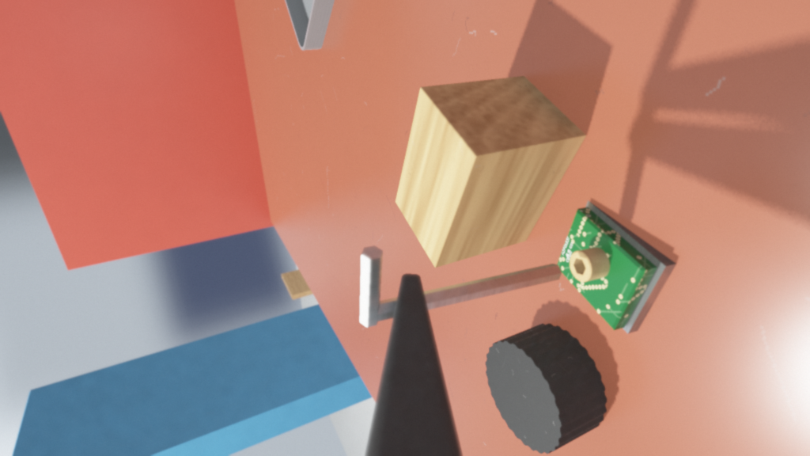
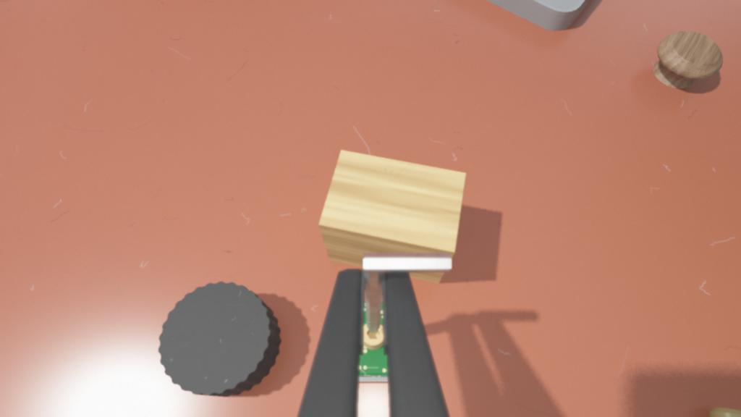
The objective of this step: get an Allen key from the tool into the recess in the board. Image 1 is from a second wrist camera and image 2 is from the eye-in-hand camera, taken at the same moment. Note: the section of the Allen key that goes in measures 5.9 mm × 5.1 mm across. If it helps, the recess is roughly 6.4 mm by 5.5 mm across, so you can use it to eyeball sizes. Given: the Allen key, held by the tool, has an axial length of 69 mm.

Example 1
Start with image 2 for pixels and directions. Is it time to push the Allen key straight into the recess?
Yes. It's lined up and straight, so push it straight in.

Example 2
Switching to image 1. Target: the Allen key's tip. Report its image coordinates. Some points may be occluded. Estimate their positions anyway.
[556, 271]

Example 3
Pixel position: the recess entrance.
[579, 266]

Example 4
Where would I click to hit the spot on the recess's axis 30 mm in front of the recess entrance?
[504, 283]

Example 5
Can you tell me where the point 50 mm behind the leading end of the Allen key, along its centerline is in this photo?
[420, 301]

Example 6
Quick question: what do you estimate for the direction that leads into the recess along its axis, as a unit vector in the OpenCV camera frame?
[0.93, -0.15, 0.32]

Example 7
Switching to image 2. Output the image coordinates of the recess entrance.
[373, 333]

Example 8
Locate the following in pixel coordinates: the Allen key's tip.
[373, 326]

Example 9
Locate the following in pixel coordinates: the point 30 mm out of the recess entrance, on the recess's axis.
[373, 311]

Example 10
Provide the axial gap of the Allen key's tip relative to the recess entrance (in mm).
9.5 mm

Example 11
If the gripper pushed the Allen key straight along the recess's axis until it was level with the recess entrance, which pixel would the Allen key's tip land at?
[373, 333]

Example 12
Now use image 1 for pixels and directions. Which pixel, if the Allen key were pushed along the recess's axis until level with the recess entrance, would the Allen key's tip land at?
[579, 266]
